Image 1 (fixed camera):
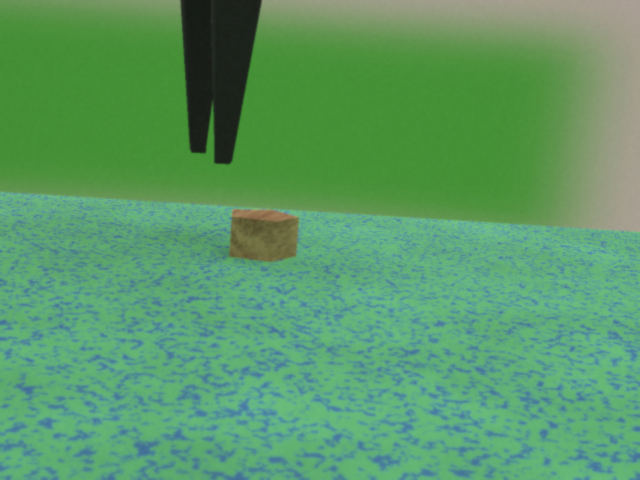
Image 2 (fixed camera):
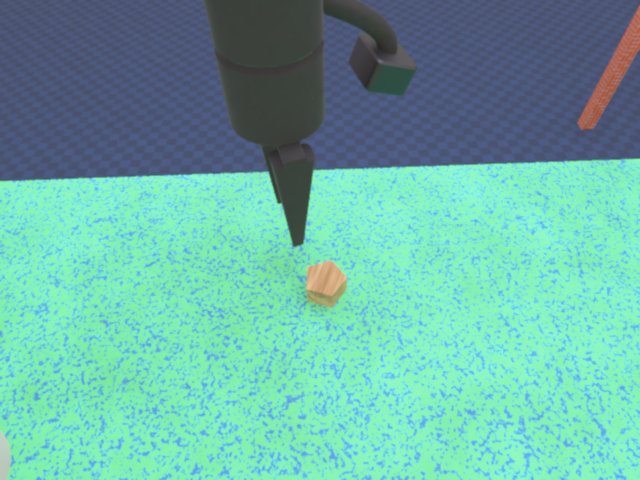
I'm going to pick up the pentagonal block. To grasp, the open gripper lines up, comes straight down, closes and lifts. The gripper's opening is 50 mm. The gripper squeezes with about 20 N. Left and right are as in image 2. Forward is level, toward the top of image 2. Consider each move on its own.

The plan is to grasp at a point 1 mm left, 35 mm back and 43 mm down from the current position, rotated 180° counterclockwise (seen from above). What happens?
The fingers miss it, and close on air.

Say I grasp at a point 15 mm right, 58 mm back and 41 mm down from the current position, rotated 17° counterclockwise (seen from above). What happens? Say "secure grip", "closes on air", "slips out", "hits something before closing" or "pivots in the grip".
slips out

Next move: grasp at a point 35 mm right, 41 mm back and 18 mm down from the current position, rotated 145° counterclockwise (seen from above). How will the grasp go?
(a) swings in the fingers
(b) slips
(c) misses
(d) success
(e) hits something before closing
c

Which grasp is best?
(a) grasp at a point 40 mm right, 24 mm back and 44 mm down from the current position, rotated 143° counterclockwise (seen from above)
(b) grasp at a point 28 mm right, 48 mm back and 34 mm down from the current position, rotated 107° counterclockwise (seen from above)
(b)

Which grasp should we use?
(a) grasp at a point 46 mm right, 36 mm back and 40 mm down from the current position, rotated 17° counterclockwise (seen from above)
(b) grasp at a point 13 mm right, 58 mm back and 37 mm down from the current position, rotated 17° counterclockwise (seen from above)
(a)

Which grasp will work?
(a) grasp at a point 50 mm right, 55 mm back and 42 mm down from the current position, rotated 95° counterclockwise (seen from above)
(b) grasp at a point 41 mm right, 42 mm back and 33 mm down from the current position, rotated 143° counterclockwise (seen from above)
(b)

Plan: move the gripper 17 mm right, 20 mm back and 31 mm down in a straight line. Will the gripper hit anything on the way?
Yes

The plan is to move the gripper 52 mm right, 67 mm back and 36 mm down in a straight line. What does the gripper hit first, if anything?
The pentagonal block

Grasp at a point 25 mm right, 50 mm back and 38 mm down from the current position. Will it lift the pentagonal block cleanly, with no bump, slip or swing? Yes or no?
Yes

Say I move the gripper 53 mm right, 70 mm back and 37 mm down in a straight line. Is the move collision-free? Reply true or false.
false

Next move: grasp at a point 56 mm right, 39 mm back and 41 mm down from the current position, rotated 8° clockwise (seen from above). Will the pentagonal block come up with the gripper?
No

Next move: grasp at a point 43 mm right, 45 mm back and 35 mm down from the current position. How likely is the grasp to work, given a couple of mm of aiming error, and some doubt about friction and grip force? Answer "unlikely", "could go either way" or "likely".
likely
